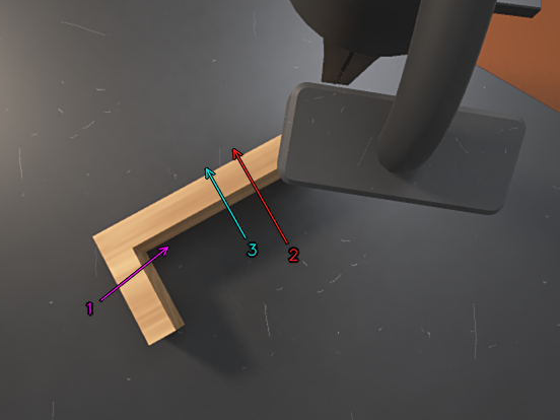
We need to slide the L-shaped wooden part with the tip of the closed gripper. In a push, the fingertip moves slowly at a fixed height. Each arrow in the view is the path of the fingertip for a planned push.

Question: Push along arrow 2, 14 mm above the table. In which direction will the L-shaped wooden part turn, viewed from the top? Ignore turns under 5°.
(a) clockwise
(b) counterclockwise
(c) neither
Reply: b

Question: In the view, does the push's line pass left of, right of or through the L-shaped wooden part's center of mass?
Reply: Right of it

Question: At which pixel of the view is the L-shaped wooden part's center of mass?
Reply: (201, 217)
